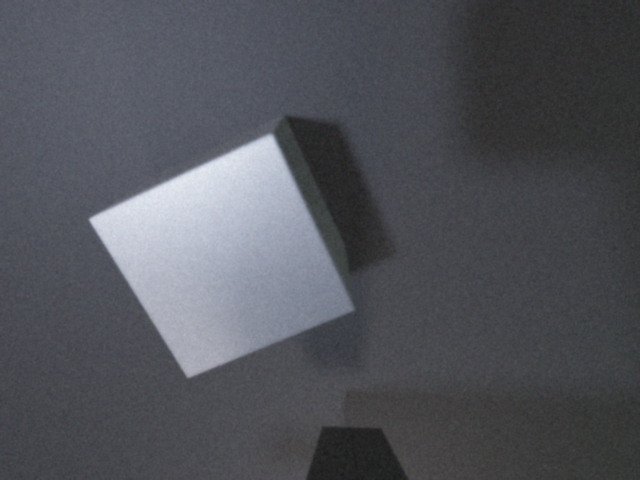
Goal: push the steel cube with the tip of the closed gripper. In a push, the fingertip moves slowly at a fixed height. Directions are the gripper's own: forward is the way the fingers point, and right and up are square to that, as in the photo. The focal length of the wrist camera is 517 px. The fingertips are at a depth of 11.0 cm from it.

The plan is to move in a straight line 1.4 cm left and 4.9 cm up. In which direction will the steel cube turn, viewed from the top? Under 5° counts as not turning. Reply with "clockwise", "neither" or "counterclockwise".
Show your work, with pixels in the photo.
The push goes from (349, 453) to (291, 232).
In the photo, it goes mostly up.
The center of mass is at (240, 235). Projected to the push's height, it's at (241, 231).
The push's line passes right of the center of mass.
Pushing up, right of the center of mass, turns it counterclockwise.
Answer: counterclockwise
